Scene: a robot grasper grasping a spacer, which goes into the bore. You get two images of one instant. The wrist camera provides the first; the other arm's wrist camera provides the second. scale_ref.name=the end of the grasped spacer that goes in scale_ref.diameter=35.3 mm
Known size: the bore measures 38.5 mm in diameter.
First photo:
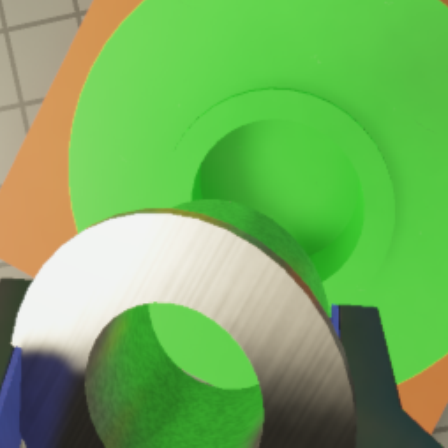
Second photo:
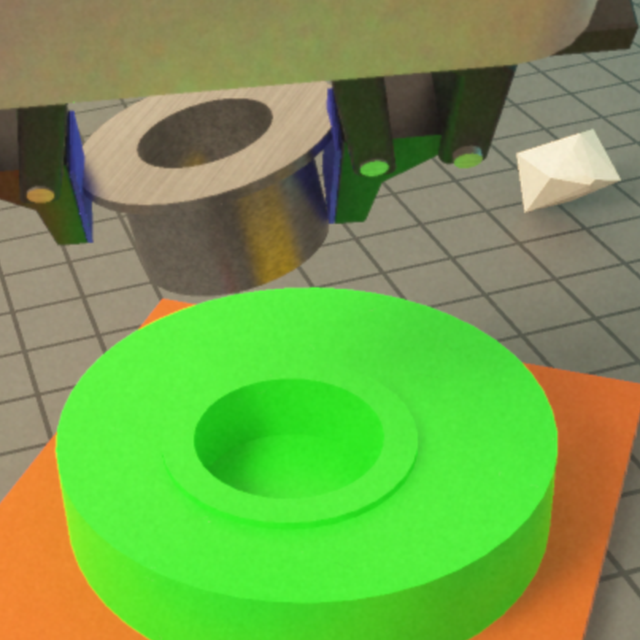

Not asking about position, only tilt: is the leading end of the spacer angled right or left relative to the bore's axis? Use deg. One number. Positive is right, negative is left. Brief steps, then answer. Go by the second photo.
Leading end at (235, 240)
20 mm back along its center line: (208, 146)
If it were straight, that would be at (228, 143)
The difference has a component of 20.8 px left
At about 5.68 px/mm, that's 20.8 / 5.68 = 3.7 mm
Its back end leans asin(3.7 / 20) = 11° that way, so its leading end points right
Answer: 11
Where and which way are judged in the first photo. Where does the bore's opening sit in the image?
(276, 205)
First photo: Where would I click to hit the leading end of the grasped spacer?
(220, 310)
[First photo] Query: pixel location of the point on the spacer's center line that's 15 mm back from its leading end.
(190, 363)
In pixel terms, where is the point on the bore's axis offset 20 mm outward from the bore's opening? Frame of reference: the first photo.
(274, 245)
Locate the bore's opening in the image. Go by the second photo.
(287, 435)
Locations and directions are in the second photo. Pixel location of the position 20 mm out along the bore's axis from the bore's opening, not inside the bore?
(284, 355)
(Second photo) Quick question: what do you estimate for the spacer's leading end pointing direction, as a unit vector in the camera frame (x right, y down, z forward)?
[0.29, 0.81, 0.52]
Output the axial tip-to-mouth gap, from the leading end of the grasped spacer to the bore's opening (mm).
46.5
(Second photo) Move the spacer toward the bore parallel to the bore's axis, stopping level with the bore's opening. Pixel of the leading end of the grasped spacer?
(248, 436)
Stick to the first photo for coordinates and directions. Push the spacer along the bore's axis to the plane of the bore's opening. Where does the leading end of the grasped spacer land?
(240, 201)
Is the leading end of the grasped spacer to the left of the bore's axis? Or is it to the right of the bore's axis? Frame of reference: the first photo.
left
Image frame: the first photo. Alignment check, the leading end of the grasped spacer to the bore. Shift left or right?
right
